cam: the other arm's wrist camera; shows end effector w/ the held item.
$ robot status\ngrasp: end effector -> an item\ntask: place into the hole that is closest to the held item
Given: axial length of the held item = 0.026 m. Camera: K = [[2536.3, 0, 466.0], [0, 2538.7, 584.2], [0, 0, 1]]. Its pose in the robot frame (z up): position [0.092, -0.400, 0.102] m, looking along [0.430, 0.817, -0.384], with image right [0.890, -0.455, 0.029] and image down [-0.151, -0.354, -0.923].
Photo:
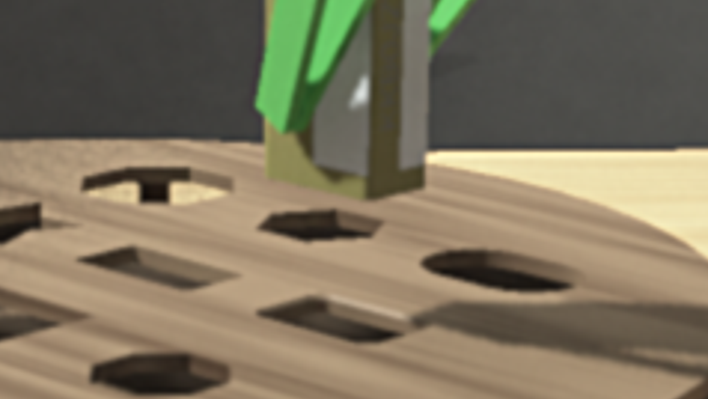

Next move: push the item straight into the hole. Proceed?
Yes. It's lined up and straight, so slide it straight in.
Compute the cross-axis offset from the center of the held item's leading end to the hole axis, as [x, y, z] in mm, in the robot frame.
[0.1, 0.1, 0.0]
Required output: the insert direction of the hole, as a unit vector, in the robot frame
[0.00, 0.00, -1.00]
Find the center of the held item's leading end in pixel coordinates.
(344, 182)
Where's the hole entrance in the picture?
(343, 318)
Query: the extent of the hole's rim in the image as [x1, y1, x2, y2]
[252, 293, 435, 345]
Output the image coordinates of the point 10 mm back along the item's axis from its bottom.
(346, 97)
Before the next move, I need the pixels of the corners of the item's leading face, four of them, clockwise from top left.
(260, 176), (322, 163), (429, 187), (368, 202)
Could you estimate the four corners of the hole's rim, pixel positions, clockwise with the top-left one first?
(252, 313), (321, 293), (435, 323), (367, 345)
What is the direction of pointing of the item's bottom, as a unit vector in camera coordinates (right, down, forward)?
[-0.04, 0.93, 0.38]
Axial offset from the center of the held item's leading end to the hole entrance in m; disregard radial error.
0.0168 m
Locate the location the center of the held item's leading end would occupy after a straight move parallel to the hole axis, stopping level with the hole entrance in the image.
(343, 318)
